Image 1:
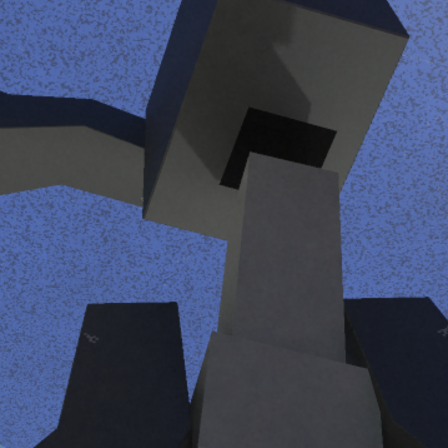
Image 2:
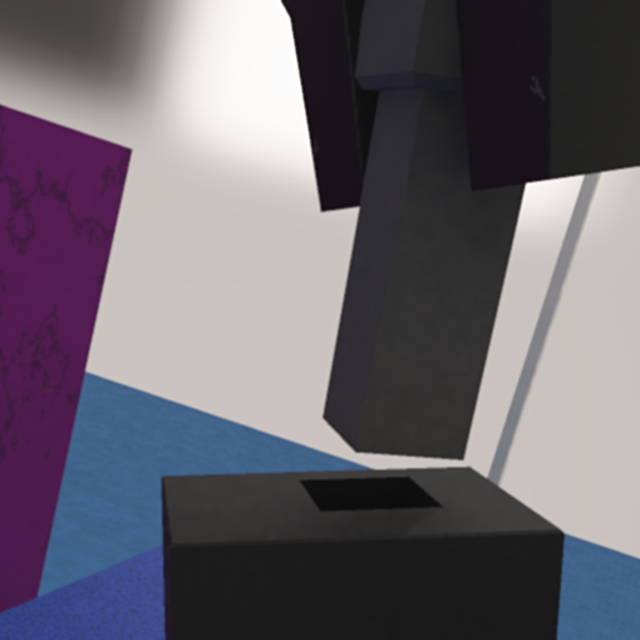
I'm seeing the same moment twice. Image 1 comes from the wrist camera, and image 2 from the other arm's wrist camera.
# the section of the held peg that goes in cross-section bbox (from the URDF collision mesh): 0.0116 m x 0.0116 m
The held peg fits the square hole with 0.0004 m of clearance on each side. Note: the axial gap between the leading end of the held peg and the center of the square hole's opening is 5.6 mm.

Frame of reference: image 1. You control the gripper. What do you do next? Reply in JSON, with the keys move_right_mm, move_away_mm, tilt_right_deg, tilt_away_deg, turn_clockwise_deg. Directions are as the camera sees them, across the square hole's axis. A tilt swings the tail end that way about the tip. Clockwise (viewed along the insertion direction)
{"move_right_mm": 0.4, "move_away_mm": -2.7, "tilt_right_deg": 9, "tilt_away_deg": -4, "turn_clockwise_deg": 6}
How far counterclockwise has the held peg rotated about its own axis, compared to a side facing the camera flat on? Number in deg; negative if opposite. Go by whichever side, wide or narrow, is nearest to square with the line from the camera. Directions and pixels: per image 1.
-12
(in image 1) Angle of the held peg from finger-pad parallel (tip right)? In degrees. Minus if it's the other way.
10
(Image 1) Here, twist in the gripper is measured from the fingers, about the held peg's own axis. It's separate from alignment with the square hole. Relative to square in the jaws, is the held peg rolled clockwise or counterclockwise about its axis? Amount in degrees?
Clockwise, 10°
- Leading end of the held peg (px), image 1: (282, 197)
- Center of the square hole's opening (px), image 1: (277, 158)
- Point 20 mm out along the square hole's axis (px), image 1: (296, 241)
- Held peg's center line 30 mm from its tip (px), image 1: (275, 369)
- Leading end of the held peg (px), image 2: (390, 438)
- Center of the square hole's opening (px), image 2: (367, 492)
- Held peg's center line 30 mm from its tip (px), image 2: (449, 142)
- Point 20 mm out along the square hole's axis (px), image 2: (372, 301)
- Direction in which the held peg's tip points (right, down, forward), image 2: [-0.13, 0.94, 0.31]
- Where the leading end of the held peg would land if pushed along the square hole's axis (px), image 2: (388, 489)
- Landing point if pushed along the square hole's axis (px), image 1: (278, 175)
